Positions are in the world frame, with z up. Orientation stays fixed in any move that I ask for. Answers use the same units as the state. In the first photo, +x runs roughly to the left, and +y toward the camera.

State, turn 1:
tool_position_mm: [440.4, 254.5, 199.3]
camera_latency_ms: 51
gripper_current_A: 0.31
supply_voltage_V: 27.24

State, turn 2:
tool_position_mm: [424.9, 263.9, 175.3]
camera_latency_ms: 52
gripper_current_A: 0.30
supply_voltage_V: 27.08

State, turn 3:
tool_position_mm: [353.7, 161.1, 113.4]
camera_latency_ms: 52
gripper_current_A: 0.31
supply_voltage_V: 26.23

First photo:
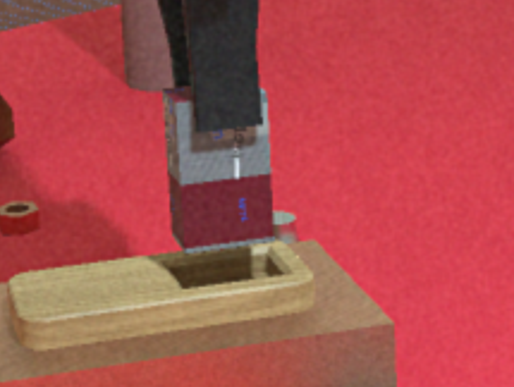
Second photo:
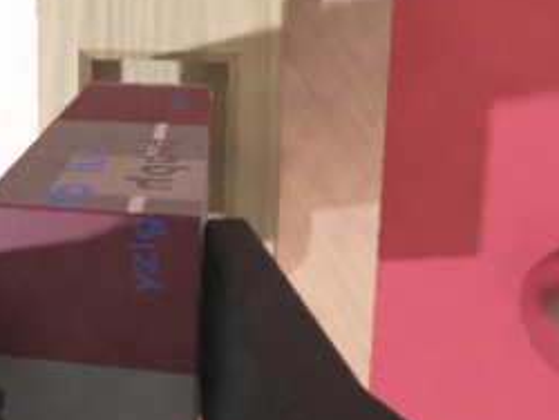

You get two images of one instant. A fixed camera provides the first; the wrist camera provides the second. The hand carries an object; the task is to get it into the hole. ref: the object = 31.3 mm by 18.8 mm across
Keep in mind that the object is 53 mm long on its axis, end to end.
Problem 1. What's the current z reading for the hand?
113.4
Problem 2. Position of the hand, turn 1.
[440.4, 254.5, 199.3]
